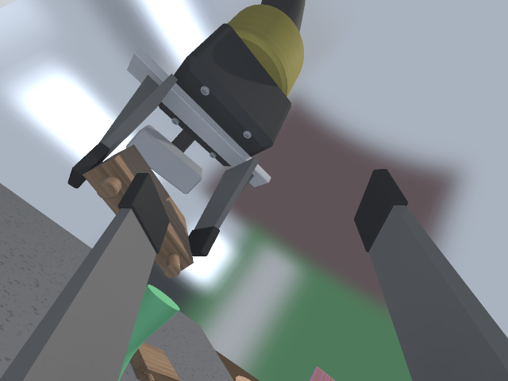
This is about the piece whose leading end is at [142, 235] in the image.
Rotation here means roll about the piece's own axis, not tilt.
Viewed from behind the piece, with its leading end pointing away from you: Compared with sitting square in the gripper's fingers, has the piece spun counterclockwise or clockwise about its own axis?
Counterclockwise
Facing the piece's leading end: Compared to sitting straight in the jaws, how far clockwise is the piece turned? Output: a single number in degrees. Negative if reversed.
19
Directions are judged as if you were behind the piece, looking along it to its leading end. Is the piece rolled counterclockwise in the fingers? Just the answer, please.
Yes
